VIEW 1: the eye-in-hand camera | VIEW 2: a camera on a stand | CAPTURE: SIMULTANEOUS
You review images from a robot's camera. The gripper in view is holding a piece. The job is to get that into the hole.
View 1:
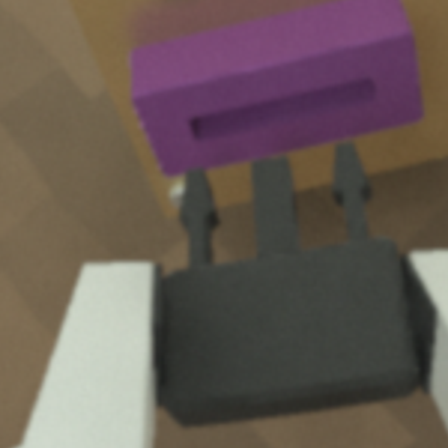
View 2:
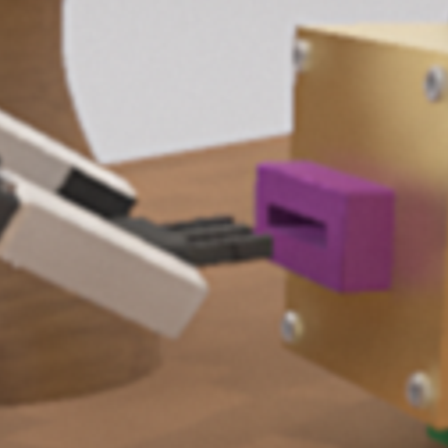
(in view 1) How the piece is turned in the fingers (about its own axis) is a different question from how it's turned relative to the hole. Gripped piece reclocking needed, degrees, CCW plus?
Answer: -13.7°
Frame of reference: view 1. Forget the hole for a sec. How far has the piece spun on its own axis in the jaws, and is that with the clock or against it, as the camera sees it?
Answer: 13.7 degrees against the clock
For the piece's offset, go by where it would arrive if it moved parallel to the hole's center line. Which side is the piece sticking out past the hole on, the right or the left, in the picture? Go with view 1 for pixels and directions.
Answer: left
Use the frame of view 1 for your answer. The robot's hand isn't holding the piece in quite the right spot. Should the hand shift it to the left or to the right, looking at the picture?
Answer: It should shift it to the right.
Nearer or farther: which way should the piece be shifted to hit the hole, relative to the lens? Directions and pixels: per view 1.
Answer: Nearer
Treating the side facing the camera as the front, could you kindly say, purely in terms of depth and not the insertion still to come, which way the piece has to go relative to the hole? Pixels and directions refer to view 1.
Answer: Toward the front
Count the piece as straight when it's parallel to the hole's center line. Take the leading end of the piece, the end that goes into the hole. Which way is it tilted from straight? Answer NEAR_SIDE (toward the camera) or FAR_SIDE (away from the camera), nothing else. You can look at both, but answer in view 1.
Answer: NEAR_SIDE
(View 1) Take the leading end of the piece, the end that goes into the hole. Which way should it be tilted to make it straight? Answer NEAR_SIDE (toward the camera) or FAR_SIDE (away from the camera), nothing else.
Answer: FAR_SIDE
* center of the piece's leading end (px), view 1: (271, 164)
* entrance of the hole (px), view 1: (282, 110)
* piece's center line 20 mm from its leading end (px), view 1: (282, 290)
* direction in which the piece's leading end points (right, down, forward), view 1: [-0.02, -0.71, 0.71]
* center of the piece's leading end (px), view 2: (251, 235)
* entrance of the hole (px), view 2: (296, 225)
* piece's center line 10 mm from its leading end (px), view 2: (201, 242)
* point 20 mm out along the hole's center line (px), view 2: (198, 231)
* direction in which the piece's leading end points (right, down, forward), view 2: [0.96, -0.16, 0.25]
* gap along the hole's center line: 7.9 mm
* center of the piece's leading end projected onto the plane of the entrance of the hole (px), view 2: (289, 233)
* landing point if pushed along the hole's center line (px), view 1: (265, 124)
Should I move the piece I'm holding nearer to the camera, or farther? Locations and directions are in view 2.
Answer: I should move it nearer.
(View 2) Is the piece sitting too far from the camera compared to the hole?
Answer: Yes
